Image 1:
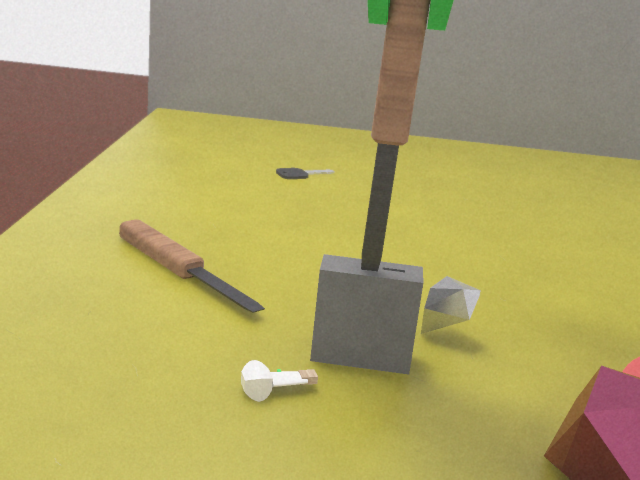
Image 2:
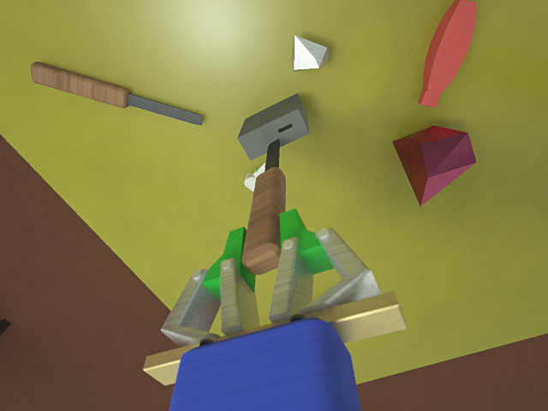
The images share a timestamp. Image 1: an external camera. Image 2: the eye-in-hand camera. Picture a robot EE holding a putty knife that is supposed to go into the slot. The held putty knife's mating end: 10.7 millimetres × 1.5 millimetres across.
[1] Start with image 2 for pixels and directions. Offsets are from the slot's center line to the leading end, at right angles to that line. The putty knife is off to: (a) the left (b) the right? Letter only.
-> a

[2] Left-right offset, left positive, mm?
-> 8 mm

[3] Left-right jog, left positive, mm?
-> -8 mm

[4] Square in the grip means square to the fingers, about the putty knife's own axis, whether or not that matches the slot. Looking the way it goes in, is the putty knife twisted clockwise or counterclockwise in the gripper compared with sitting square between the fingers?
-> It's twisted counterclockwise in the gripper.

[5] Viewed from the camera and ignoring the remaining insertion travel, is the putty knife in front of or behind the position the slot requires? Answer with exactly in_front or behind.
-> behind
